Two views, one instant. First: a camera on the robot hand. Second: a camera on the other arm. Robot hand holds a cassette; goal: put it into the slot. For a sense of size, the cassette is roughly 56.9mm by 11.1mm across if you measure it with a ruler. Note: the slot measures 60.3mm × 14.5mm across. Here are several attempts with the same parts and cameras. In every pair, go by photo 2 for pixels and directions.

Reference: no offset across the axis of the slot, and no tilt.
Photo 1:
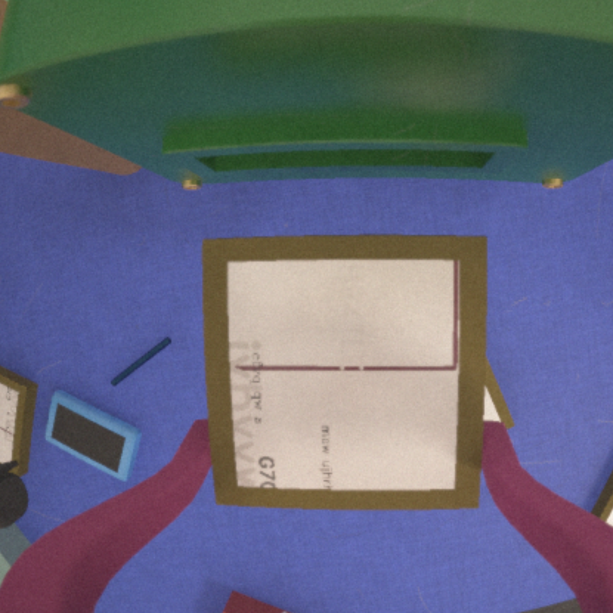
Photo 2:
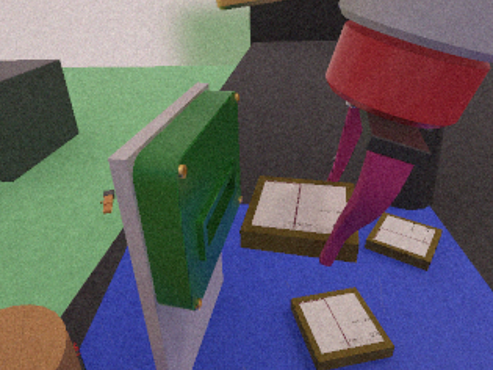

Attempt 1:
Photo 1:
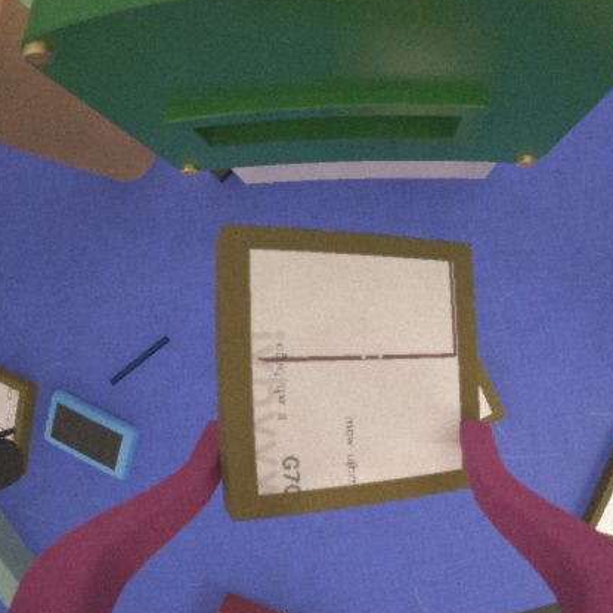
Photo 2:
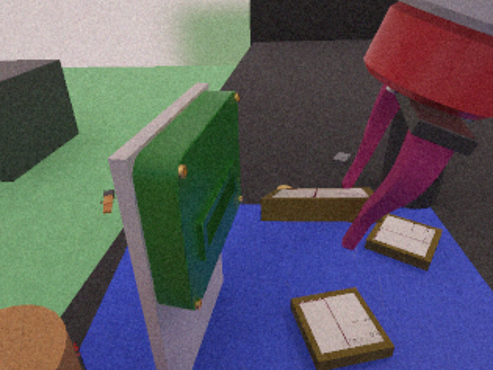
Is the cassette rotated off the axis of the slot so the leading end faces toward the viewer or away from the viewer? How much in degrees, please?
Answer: 2° away
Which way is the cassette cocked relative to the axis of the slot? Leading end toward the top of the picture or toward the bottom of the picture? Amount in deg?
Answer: 6° down
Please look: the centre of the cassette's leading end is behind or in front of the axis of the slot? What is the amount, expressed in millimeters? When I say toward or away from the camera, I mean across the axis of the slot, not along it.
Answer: 3.4 mm behind

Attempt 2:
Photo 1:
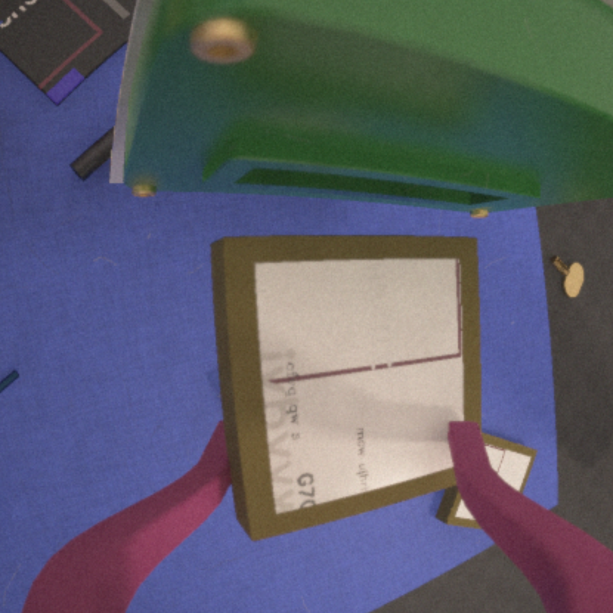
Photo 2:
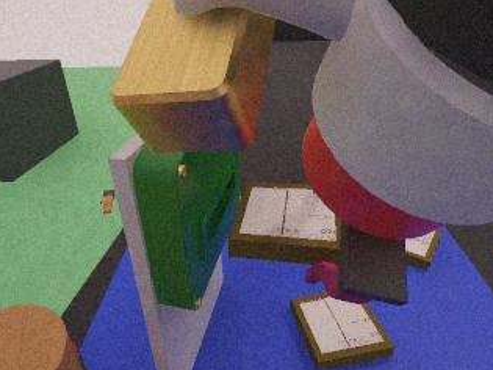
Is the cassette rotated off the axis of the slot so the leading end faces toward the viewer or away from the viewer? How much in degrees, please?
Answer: 1° toward
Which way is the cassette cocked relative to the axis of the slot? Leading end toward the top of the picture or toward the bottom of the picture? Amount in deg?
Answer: 2° down
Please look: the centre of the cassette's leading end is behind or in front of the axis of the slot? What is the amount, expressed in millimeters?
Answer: 4.1 mm in front
